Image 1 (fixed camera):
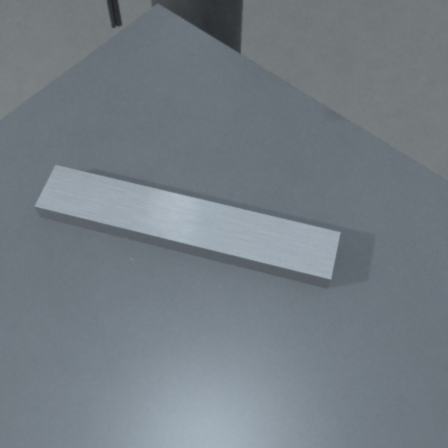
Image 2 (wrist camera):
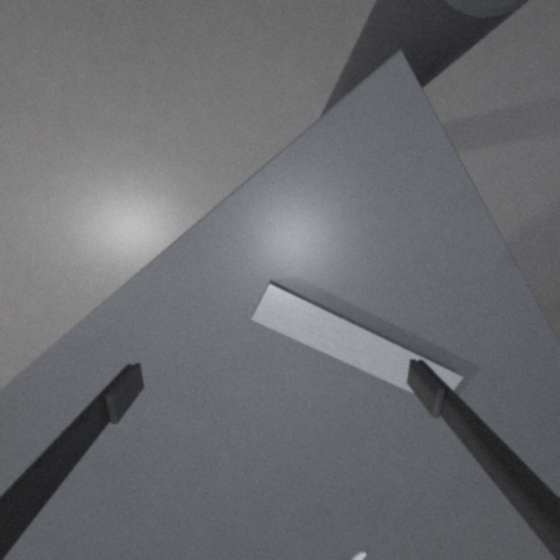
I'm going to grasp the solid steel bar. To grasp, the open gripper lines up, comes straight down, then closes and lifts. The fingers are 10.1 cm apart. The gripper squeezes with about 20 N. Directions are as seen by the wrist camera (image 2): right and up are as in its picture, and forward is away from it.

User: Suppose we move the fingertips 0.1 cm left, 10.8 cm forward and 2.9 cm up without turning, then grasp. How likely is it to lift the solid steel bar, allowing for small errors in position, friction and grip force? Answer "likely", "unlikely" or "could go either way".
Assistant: unlikely

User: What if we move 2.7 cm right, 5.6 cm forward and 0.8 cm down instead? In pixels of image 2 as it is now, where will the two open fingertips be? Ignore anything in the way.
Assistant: [238, 354] and [407, 352]

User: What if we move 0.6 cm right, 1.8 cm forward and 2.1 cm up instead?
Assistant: [176, 313] and [400, 311]

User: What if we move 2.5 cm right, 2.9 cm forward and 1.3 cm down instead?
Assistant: [224, 380] and [428, 376]

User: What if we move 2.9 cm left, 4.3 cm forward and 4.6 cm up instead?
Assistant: [132, 262] and [317, 260]

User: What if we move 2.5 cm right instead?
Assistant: [208, 374] and [472, 370]

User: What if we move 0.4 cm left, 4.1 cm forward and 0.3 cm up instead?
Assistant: [176, 341] and [363, 339]

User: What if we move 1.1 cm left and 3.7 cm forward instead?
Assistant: [158, 349] and [351, 346]

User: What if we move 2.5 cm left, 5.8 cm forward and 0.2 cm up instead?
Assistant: [151, 335] and [318, 333]
